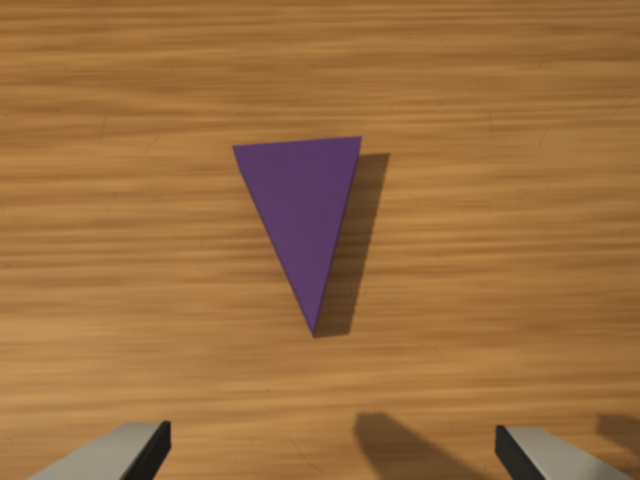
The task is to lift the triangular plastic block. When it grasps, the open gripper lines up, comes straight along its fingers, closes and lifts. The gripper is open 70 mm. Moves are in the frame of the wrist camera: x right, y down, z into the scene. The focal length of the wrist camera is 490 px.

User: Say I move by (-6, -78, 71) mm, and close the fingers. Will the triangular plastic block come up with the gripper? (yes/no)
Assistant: no

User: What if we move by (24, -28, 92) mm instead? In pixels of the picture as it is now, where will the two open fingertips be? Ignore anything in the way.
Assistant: (300, 274) and (473, 277)

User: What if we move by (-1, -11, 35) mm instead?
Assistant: (206, 349) and (449, 352)

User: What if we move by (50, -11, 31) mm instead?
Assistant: (383, 350) and (633, 353)
